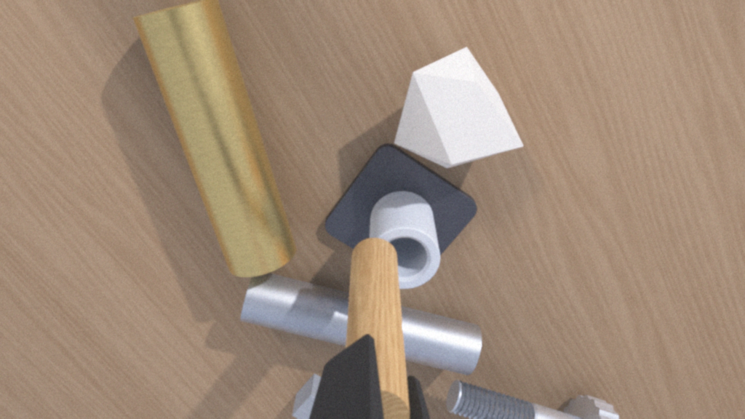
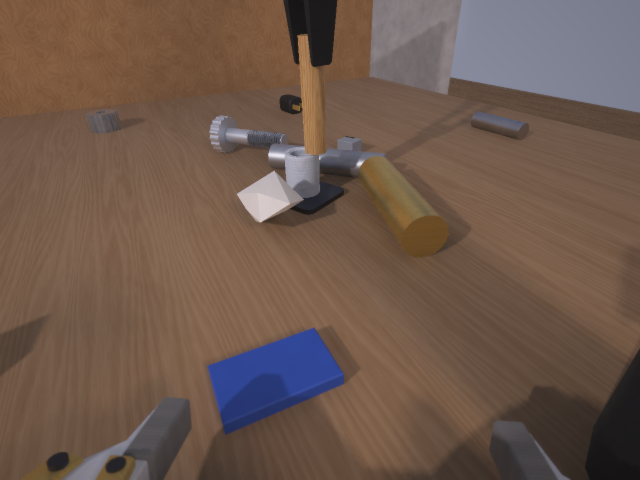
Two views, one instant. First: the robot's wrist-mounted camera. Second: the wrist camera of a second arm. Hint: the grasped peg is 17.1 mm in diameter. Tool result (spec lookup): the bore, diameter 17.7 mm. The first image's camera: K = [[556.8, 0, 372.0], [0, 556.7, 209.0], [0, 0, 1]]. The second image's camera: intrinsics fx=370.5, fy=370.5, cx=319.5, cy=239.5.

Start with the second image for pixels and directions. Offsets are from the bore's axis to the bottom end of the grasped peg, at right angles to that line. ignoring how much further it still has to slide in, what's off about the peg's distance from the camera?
it's too close

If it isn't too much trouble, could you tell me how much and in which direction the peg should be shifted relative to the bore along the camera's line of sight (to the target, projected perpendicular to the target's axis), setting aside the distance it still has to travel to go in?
2.3 mm away from the camera

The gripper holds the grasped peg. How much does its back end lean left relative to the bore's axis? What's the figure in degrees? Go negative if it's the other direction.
1

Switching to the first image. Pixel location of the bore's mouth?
(404, 259)

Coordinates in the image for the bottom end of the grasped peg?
(374, 257)

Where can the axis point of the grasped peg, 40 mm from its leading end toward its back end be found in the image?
(374, 321)

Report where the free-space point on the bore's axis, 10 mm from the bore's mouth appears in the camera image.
(405, 273)

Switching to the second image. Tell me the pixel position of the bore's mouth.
(301, 152)

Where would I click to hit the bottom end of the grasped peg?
(316, 151)

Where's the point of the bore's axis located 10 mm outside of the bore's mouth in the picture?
(301, 139)

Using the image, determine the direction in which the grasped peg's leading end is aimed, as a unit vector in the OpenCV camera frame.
[0.04, 0.84, 0.55]

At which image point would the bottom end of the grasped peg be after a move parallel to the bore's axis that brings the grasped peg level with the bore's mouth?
(316, 152)

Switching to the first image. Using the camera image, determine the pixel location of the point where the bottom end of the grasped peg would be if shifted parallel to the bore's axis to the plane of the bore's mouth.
(374, 256)
